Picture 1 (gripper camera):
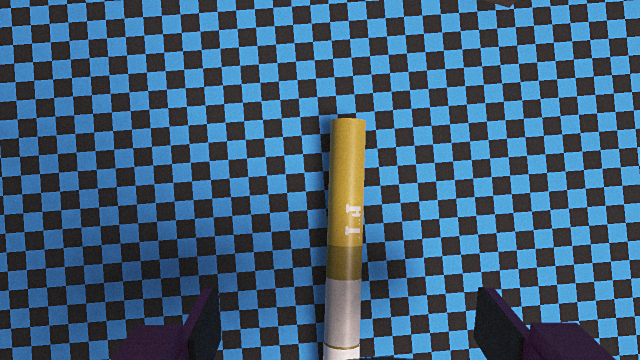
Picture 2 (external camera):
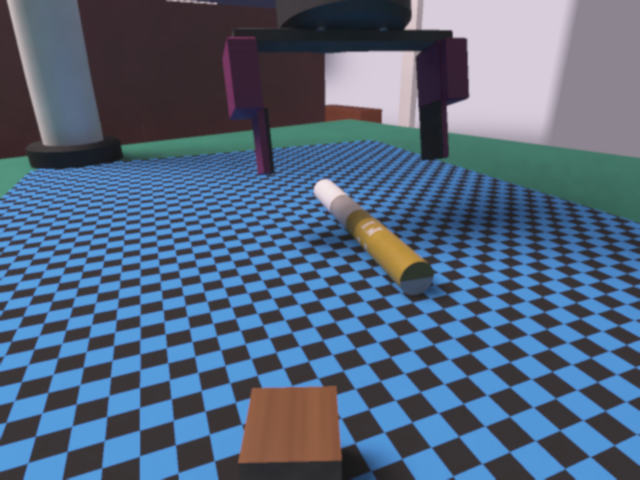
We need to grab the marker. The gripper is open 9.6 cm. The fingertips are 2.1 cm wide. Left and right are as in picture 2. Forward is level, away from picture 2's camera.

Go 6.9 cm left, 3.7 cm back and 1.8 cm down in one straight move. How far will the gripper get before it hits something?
All the way
